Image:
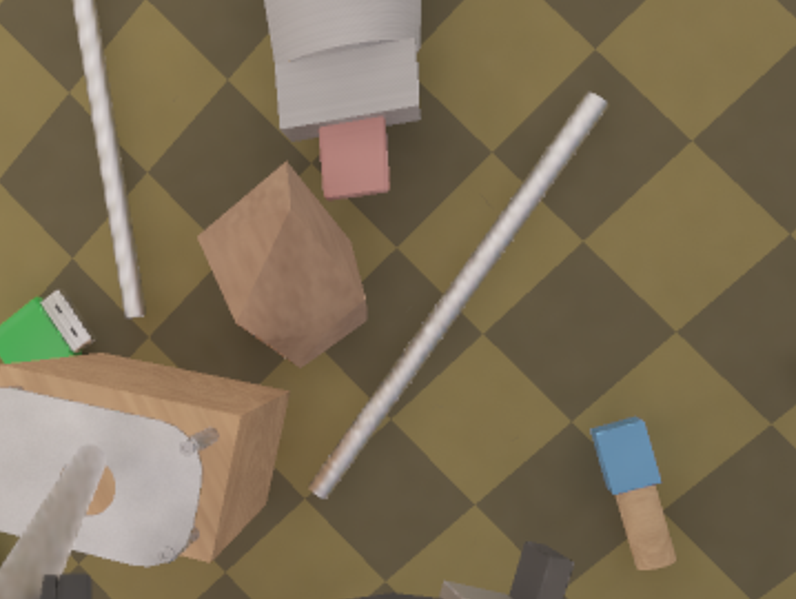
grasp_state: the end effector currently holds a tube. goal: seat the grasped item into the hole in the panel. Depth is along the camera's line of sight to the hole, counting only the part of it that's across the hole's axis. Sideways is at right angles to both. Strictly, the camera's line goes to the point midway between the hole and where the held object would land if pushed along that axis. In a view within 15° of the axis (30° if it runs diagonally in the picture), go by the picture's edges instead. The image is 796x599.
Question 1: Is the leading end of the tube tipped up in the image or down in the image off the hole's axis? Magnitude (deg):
7° up
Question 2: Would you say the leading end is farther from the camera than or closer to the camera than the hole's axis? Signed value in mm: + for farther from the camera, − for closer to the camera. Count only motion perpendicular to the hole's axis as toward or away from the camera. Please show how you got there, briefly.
Leading end at (89, 461), hole at (86, 486)
Gap along the axis ≈ 18.6 mm
Pushed straight in, it lands at (110, 452)
Its miss has a component of 35.5 px closer to the camera
Scale that way ≈ 3.36 px/mm
Offset = 35.5 / 3.36 = 10.6 mm
So: -10.6
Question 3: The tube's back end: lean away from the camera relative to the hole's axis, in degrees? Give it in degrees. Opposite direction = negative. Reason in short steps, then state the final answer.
Leading end at (89, 461)
50 mm back along its center line: (71, 495)
If it were straight, that would be at (16, 491)
The difference has a component of 45.8 px closer to the camera
At about 4.25 px/mm, that's 45.8 / 4.25 = 10.8 mm
Its back end leans asin(10.8 / 50) = 12° that way, so its leading end points farther from the camera
So: -12
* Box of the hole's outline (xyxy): [58, 456, 115, 515]
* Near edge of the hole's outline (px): (112, 474)
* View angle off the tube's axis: 10°
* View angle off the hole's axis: 21°
